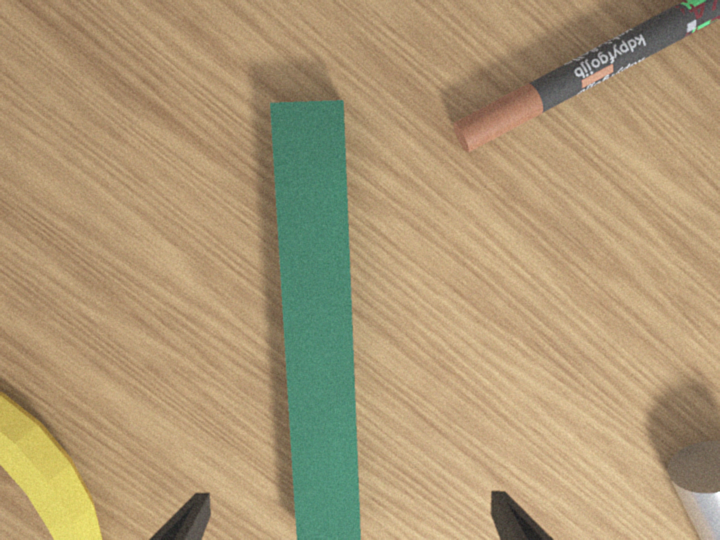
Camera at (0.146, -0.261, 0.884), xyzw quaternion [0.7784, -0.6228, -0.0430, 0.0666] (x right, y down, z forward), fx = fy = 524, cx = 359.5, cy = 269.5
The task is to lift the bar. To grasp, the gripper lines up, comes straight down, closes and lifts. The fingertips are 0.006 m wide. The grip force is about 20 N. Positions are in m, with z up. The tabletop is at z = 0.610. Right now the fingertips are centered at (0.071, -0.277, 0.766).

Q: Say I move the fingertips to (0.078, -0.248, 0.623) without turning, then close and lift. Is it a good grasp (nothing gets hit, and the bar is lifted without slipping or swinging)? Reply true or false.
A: true

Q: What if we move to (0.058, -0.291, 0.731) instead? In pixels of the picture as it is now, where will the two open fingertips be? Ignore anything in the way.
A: (275, 481) and (492, 480)

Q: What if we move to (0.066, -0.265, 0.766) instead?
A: (158, 510) and (438, 508)
